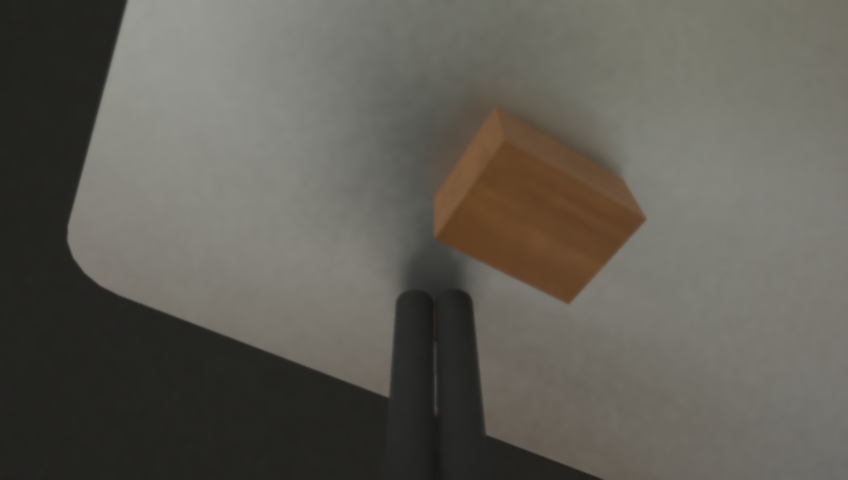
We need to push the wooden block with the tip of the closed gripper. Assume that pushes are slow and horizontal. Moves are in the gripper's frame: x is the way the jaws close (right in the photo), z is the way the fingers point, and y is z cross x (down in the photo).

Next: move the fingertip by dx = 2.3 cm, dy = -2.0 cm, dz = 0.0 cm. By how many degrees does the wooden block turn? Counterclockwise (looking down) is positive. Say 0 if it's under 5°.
34

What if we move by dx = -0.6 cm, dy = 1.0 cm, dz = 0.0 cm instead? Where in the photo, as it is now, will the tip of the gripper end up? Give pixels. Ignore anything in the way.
(410, 352)
